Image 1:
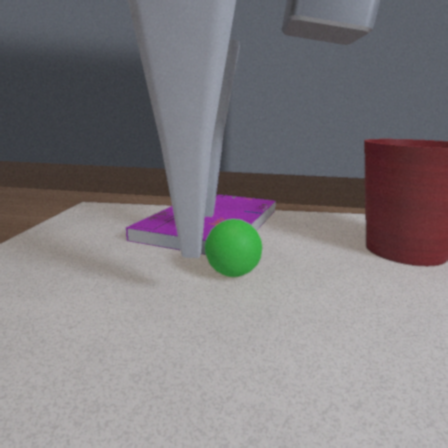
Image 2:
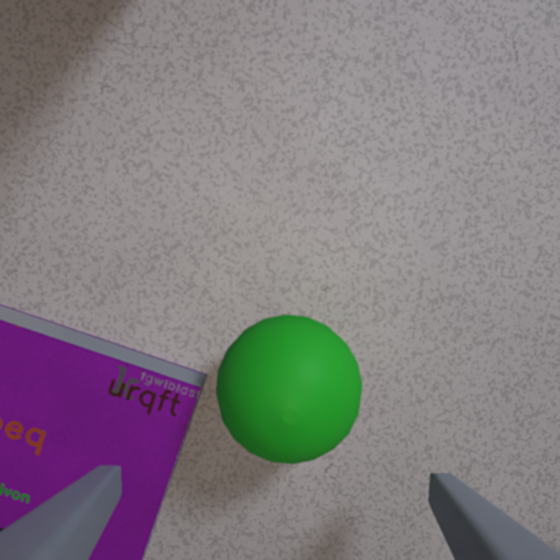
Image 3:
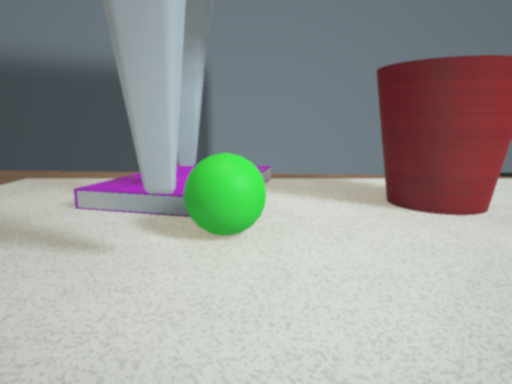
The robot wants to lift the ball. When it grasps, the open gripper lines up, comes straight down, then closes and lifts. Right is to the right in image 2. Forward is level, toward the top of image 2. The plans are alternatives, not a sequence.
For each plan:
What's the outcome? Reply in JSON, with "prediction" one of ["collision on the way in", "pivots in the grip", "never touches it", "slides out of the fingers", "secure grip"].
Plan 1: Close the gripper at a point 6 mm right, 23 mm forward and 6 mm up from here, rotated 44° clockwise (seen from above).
{"prediction": "slides out of the fingers"}
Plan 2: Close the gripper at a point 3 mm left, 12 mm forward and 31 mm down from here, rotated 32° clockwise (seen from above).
{"prediction": "collision on the way in"}
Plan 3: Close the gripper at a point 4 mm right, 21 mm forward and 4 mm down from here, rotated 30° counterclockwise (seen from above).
{"prediction": "secure grip"}
